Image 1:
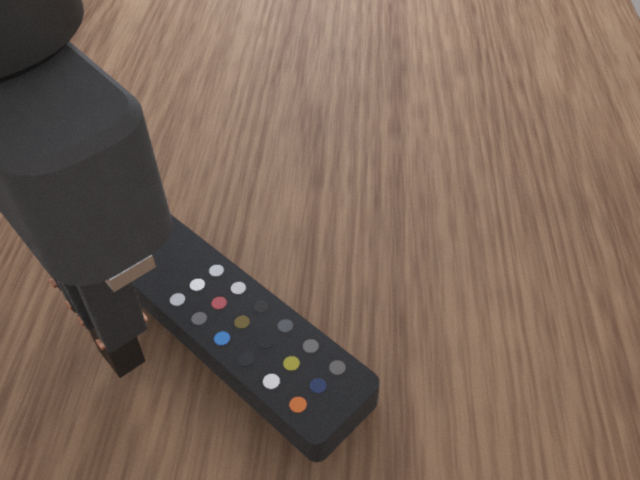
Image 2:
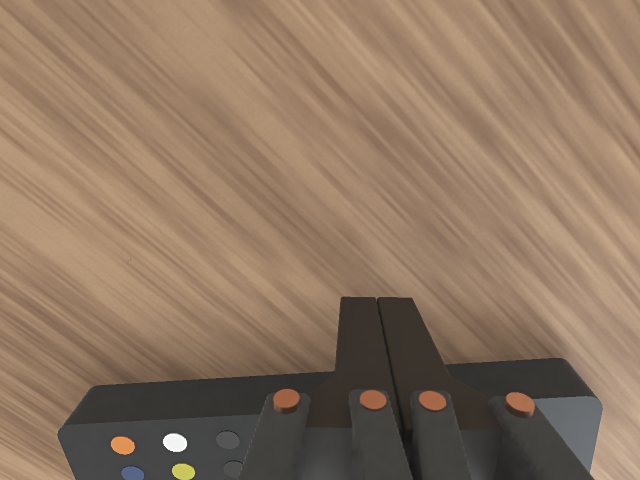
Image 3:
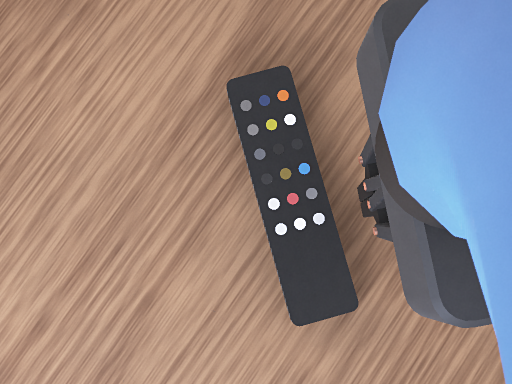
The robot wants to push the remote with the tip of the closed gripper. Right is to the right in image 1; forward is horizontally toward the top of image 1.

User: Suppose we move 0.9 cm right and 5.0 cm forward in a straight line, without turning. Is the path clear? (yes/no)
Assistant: no
